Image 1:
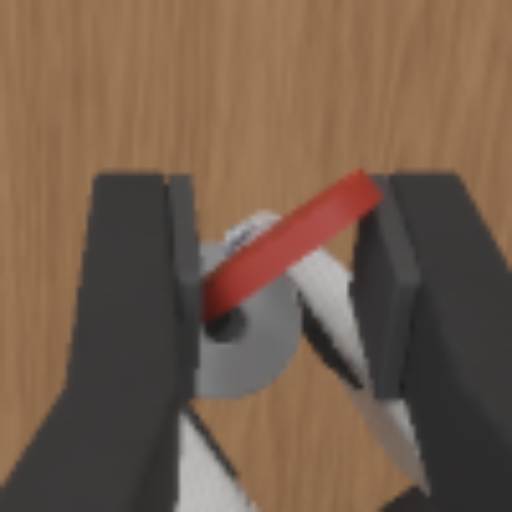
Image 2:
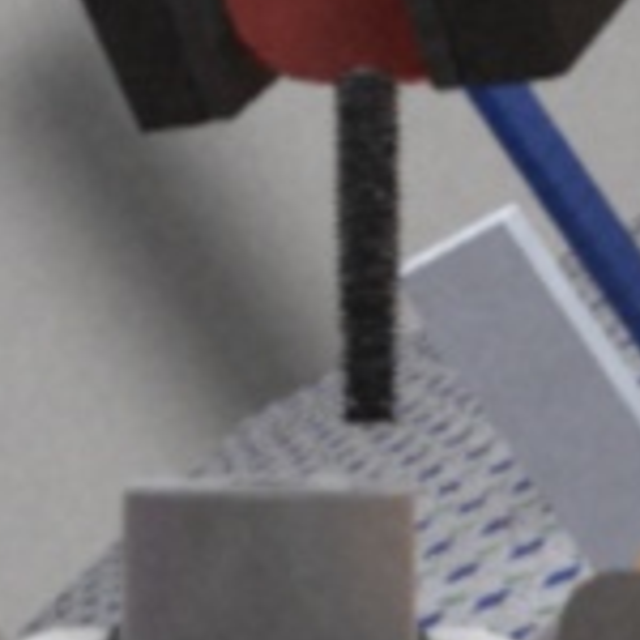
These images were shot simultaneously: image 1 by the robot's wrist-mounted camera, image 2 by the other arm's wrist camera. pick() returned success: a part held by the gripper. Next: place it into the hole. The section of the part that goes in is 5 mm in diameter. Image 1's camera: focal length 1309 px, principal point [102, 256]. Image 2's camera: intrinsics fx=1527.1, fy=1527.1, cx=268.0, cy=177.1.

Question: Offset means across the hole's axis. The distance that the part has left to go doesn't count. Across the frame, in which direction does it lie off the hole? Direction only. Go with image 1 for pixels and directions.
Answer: right
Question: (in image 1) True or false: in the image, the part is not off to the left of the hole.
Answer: True
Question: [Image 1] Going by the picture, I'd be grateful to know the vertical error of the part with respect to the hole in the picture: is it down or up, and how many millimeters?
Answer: Up, 8.9 mm
